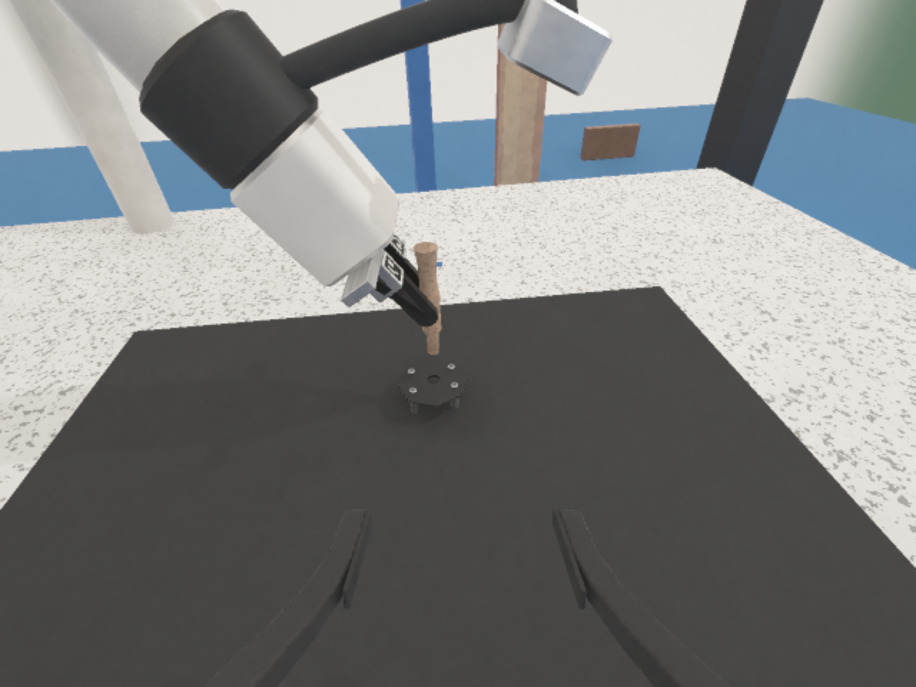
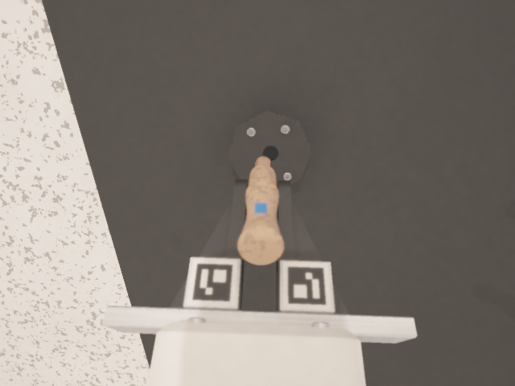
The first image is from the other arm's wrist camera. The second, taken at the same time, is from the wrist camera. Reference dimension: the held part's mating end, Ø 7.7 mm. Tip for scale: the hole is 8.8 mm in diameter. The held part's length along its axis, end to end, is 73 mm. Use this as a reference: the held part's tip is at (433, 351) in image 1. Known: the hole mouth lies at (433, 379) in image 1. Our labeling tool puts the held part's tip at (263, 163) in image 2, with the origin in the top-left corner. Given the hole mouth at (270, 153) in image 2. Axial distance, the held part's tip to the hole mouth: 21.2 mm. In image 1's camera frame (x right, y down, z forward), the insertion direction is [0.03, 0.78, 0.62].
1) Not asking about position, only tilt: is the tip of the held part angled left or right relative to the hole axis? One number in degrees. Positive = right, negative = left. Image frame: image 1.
0
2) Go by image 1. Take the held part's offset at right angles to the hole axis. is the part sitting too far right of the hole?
yes
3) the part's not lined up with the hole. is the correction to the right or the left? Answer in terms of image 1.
to the left
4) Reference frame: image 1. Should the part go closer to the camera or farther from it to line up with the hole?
Closer
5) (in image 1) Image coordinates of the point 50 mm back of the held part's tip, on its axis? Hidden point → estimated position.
(428, 284)
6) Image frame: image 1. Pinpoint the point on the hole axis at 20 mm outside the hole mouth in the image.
(431, 356)
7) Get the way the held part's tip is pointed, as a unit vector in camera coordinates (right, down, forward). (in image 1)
[0.03, 0.78, 0.62]
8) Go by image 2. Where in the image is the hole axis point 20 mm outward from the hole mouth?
(271, 165)
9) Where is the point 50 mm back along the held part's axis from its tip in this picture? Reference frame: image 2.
(261, 209)
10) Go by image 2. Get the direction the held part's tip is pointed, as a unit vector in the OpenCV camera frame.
[0.03, -0.42, 0.91]
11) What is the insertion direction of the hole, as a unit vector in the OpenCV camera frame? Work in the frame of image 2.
[0.03, -0.42, 0.91]
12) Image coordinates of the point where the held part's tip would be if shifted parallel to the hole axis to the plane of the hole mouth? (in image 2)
(263, 151)
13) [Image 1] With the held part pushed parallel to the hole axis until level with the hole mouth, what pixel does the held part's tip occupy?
(435, 375)
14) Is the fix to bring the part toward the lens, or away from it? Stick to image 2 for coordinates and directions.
Away from the lens, 1.3 mm.
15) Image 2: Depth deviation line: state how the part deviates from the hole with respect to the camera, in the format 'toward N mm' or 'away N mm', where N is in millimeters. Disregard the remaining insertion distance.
toward 1.3 mm
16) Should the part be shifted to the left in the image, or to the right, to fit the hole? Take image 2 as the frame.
It should be shifted to the right.
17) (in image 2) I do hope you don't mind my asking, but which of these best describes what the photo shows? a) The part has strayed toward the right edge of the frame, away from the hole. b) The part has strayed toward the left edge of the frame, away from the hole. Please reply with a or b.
b
